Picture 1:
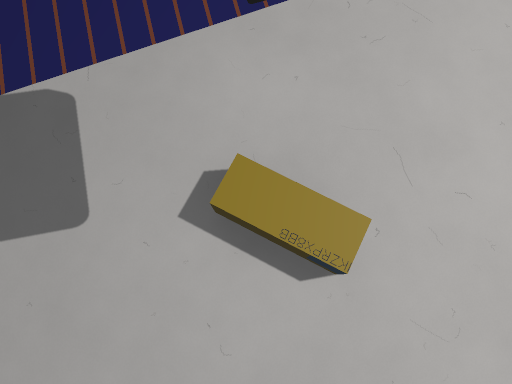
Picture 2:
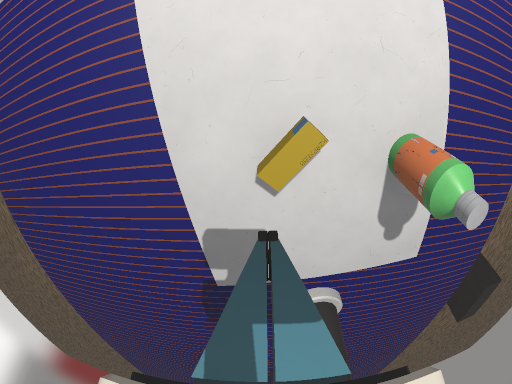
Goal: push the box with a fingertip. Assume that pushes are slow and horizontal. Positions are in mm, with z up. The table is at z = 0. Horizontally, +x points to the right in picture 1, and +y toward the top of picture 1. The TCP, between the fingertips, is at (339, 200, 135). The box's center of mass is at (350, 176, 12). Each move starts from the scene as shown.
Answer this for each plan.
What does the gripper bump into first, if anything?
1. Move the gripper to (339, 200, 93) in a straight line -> Nothing
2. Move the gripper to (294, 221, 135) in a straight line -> Nothing
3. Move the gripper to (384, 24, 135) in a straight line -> Nothing
